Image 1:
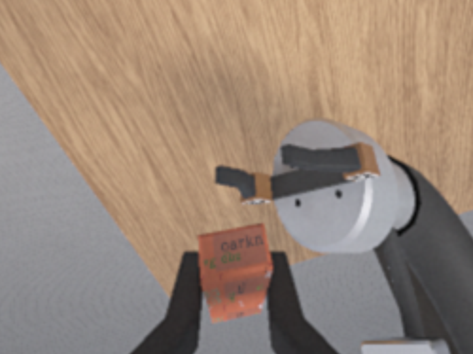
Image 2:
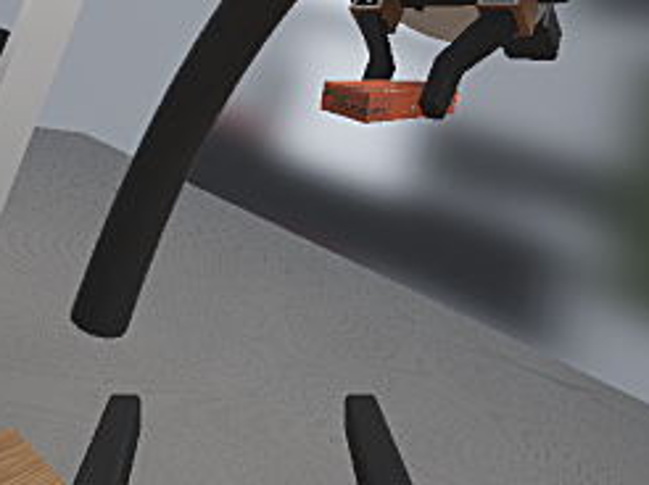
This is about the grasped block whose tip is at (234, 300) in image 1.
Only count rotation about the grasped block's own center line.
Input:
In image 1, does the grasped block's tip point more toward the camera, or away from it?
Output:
away
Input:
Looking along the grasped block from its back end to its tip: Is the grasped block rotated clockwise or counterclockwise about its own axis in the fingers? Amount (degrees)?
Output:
counterclockwise, 9 deg
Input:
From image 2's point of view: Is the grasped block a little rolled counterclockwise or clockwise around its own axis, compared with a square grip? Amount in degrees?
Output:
clockwise, 9 deg
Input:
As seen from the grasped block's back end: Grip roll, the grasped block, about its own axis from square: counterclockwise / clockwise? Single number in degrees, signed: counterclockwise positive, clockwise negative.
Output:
9
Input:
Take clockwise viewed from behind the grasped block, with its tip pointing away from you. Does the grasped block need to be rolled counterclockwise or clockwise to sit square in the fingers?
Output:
clockwise
